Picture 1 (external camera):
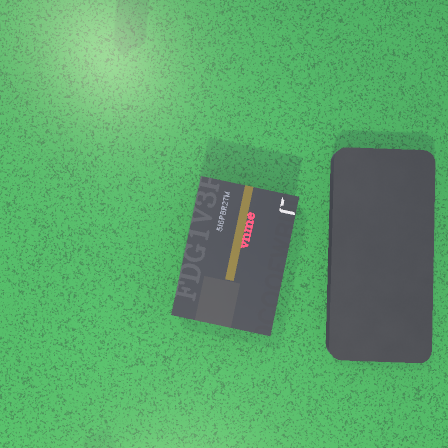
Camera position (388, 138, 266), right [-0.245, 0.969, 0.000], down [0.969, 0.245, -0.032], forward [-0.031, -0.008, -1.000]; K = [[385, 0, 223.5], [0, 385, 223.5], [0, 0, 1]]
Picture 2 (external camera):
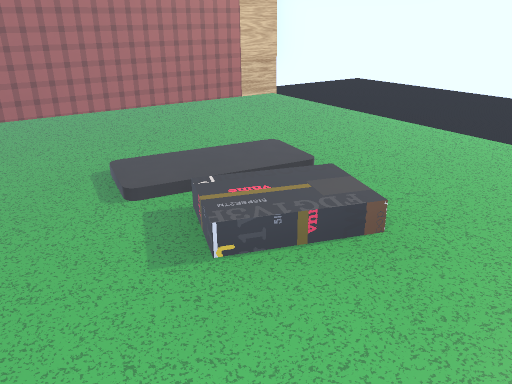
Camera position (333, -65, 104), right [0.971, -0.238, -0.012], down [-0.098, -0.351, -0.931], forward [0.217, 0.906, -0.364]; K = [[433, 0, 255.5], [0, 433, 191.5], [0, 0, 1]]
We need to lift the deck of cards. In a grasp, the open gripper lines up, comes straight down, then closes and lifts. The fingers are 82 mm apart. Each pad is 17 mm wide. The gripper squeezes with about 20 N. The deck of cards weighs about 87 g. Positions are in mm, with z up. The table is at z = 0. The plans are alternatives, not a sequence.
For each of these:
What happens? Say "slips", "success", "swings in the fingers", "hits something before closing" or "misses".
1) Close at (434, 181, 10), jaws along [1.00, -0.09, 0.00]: hits something before closing
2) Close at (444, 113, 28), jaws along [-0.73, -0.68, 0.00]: misses
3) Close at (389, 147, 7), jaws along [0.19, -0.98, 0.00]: success
